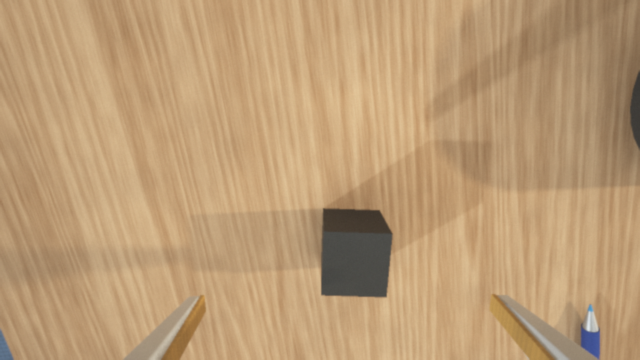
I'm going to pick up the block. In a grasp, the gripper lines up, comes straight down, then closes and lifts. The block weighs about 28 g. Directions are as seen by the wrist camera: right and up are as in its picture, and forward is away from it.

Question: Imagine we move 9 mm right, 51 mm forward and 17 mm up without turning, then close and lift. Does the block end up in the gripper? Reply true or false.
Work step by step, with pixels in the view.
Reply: Open fingertips: (257, 234) and (456, 233)
Their height above the table: 4 mm
Way in: clear.
The fingers overlap it by 28 mm from their tips.
Width at the pads: 30 mm
Once gripped, the pads press on it head-on.
Weight: about 28 g
Center of mass: (352, 249), 3 mm horizontally from the middle of where it's gripped
The pads can hold that.
Answer: true

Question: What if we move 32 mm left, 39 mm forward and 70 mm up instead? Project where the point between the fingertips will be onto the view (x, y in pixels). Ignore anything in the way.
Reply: (277, 131)

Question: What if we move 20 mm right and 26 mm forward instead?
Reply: (386, 280)

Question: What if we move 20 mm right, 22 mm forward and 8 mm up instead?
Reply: (387, 265)

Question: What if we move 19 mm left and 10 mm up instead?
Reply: (296, 276)

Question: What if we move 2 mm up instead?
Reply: (347, 298)

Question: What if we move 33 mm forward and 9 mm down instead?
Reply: (341, 294)

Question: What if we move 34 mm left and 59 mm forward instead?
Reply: (277, 262)
